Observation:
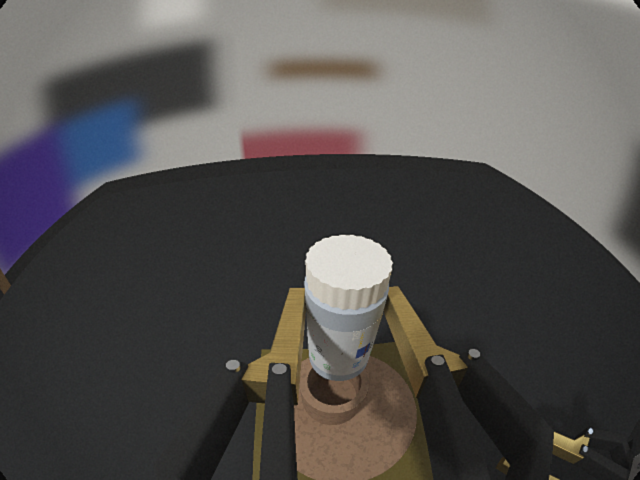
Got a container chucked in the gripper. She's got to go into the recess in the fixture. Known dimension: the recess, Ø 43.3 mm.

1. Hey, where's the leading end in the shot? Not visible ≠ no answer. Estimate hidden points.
(338, 356)
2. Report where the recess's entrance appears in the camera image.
(334, 380)
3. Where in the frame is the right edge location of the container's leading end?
(364, 358)
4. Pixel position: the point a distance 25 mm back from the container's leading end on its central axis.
(341, 336)
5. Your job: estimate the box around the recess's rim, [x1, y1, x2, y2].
[307, 358, 361, 405]
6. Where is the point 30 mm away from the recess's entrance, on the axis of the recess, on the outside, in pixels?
(336, 364)
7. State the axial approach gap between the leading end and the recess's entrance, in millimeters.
35.1 mm
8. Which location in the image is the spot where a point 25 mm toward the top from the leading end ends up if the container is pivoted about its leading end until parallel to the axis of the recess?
(341, 336)
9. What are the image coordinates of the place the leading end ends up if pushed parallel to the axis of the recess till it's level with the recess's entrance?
(336, 376)
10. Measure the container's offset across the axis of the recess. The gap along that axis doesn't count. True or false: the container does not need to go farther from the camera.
True
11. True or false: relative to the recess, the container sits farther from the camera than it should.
True
